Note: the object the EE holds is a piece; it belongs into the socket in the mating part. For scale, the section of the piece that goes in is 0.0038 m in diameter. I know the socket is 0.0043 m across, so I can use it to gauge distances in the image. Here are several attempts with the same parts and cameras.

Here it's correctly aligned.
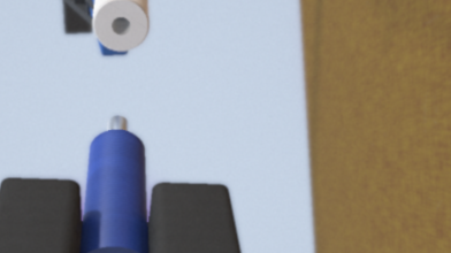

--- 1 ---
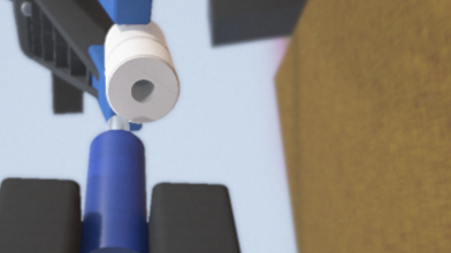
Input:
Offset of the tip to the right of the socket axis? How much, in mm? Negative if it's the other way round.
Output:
-5
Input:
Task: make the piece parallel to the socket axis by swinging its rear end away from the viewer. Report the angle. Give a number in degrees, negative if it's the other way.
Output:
-10

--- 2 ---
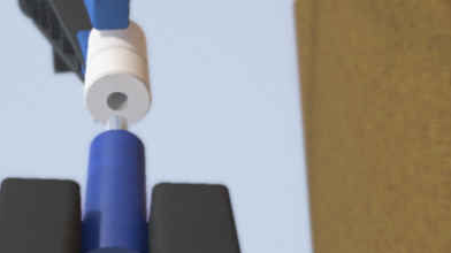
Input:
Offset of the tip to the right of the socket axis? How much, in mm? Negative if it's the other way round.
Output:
0
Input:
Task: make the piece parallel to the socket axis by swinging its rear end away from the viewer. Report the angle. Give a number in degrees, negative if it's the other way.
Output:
-1

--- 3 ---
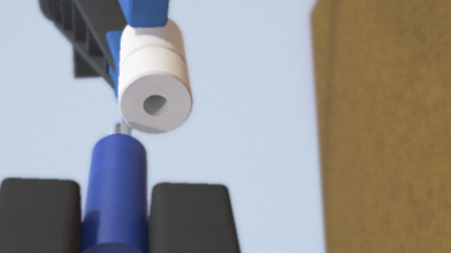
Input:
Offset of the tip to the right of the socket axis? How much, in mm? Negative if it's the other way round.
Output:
-6
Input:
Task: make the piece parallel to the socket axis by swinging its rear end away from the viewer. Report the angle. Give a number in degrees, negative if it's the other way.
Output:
2

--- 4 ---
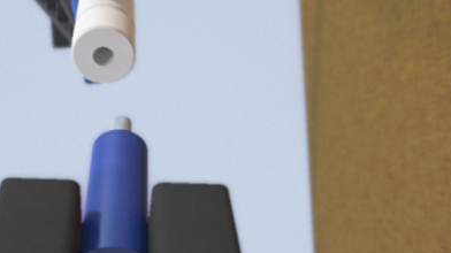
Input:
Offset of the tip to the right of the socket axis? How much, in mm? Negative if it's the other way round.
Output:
4

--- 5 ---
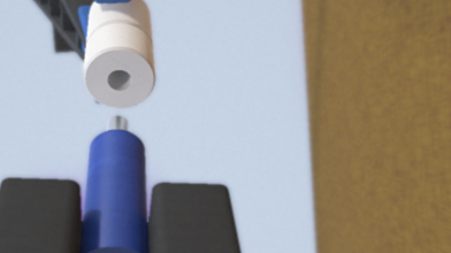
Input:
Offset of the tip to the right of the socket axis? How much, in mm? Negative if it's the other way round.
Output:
0
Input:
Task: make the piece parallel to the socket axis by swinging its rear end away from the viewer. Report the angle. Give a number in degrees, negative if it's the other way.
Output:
1

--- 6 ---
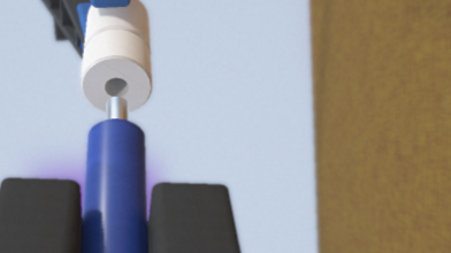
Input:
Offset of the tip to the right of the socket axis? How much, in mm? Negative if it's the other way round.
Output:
0
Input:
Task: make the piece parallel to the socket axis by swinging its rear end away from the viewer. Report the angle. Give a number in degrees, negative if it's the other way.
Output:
-7

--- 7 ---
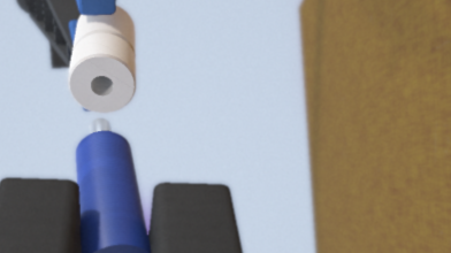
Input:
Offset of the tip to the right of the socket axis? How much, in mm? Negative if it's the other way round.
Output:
0
